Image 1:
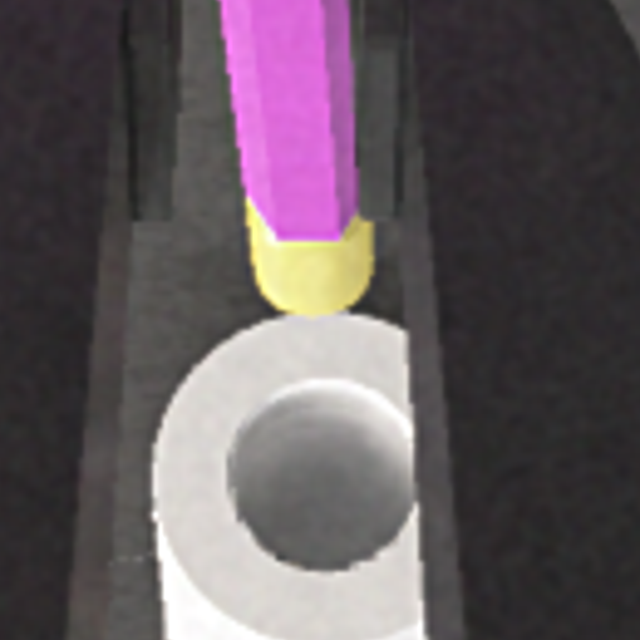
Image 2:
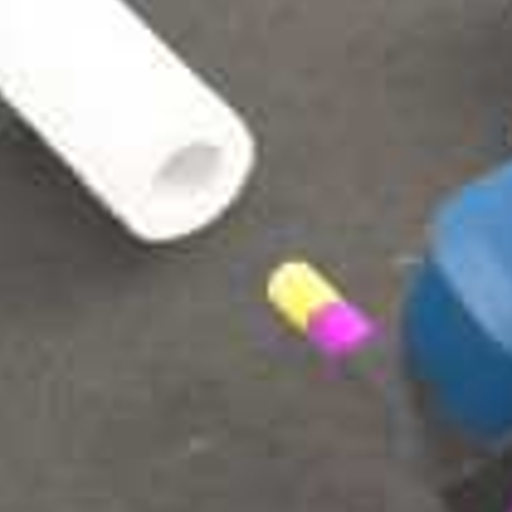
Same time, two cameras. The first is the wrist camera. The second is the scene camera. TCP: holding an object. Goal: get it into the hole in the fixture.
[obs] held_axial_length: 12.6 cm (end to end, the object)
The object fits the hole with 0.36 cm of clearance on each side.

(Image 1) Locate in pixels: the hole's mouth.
(325, 473)
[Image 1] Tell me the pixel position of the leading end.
(314, 267)
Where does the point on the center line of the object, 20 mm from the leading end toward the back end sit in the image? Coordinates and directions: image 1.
(303, 144)
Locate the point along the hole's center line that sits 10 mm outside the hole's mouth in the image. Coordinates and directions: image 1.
(325, 428)
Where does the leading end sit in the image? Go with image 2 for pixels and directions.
(284, 279)
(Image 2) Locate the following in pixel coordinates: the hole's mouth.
(187, 177)
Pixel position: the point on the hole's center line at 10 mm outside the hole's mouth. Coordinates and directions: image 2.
(215, 205)
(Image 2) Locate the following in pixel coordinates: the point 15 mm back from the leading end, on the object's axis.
(330, 323)
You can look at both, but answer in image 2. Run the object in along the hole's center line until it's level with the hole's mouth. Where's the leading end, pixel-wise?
(194, 188)
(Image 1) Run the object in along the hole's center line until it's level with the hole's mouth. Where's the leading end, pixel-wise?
(314, 427)
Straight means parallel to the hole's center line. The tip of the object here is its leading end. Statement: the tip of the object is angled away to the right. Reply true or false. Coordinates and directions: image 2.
false
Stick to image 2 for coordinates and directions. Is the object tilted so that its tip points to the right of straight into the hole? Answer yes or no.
no
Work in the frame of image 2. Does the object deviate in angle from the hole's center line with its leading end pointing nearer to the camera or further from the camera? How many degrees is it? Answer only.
nearer, 1 degree
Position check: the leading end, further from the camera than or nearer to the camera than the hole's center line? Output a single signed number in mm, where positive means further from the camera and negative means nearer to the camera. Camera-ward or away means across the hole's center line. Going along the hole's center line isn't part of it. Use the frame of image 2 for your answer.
4.3
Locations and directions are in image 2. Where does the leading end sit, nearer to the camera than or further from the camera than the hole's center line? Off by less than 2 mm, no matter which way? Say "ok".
further
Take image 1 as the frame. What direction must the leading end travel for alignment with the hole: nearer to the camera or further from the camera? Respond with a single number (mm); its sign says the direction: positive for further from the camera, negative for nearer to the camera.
-4.2
